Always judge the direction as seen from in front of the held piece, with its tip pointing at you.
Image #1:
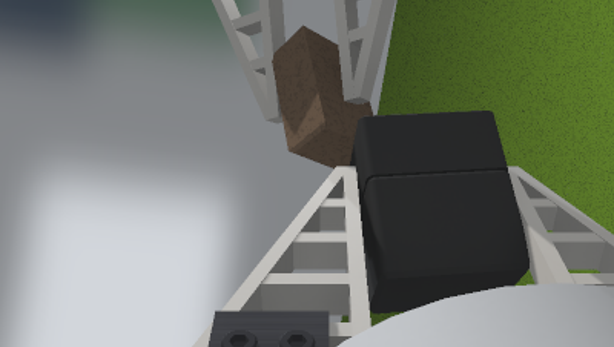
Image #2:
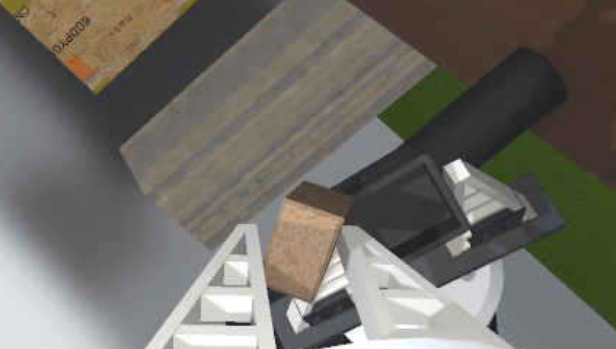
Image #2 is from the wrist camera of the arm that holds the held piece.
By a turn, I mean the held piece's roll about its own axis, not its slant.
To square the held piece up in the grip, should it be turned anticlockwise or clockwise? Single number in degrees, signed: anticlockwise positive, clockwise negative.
-16

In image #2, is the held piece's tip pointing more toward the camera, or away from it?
Away
